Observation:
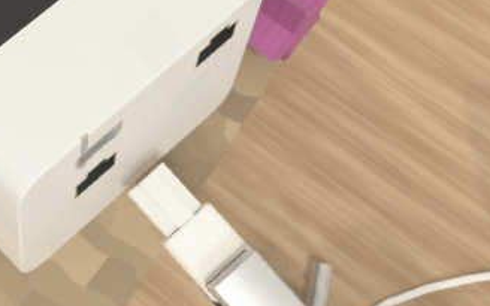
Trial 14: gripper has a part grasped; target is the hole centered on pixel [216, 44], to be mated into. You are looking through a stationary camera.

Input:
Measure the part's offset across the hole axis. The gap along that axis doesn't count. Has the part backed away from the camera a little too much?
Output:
Yes
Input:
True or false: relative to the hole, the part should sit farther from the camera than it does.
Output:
False
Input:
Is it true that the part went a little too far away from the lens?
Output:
Yes
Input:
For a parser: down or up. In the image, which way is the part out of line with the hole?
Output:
down
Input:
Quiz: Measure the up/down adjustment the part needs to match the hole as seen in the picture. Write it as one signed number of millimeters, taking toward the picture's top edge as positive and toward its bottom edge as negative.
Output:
+35.9 mm
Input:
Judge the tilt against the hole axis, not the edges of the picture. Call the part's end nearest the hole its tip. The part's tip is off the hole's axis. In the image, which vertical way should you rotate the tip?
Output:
Down
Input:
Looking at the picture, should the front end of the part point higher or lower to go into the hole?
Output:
lower
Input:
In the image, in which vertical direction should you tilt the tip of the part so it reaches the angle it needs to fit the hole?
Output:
Down
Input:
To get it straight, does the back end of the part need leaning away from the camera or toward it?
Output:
Toward the camera
